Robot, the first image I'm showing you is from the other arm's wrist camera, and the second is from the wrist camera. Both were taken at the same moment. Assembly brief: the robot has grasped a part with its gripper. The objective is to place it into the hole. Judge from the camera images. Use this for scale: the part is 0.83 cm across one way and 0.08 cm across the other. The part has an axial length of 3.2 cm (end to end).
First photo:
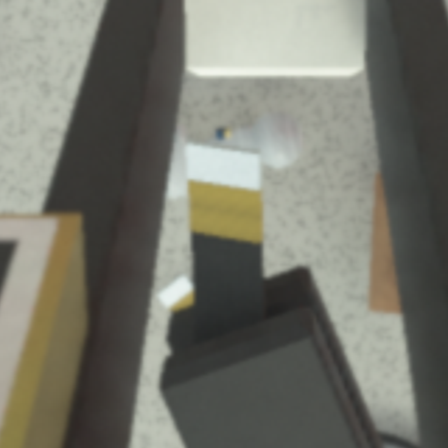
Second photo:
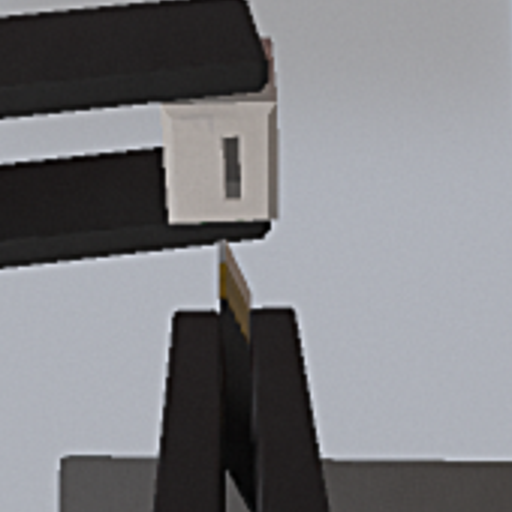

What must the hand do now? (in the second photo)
Roll the part 19 degrees clockwise, as seen from its rear end. Move the part 5.6 mm to the near side. Then slide it straight in.
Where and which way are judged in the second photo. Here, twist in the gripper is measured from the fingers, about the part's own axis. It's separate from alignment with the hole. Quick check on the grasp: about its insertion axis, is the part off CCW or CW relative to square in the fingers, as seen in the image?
CCW
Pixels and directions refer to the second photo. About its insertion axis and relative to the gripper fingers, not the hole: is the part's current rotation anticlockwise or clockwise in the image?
anticlockwise
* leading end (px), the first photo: (223, 147)
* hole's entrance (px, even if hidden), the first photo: (275, 46)
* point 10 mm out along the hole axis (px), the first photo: (275, 135)
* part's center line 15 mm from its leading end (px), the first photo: (227, 277)
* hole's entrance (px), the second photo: (232, 170)
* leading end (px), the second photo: (235, 266)
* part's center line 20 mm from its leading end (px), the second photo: (237, 392)
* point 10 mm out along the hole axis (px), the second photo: (234, 221)
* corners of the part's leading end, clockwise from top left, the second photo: (218, 241), (225, 239), (250, 291), (243, 293)
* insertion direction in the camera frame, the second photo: [0.00, -0.59, 0.81]
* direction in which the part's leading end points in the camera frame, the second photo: [0.02, -0.57, 0.82]
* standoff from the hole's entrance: 11.3 mm
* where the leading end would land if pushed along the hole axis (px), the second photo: (232, 207)
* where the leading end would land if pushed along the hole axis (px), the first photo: (222, 47)
